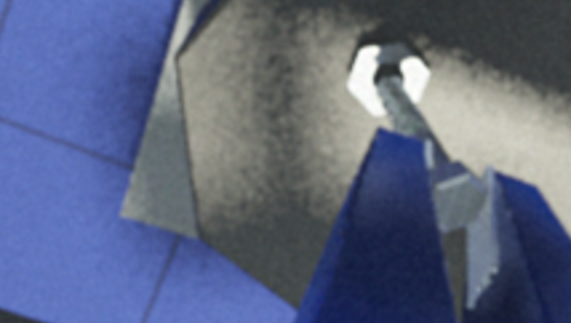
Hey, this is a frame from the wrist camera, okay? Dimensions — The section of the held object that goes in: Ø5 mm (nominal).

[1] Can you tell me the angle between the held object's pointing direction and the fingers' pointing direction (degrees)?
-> 19°

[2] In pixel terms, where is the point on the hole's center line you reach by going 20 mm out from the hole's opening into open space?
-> [386, 130]

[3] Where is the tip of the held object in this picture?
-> [389, 90]

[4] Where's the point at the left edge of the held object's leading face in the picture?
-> [373, 91]

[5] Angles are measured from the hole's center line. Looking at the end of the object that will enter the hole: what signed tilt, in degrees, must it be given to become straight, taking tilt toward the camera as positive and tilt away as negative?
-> -7°

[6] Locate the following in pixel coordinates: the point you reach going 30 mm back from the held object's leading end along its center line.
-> [453, 197]

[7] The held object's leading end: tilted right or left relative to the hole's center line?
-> left

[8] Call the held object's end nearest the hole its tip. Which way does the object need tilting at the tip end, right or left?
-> Right

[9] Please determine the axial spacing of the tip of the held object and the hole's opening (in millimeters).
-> 6 mm

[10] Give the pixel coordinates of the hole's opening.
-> [388, 79]

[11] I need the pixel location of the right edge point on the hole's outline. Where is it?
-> [406, 80]

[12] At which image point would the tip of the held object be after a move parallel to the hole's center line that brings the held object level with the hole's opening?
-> [389, 76]
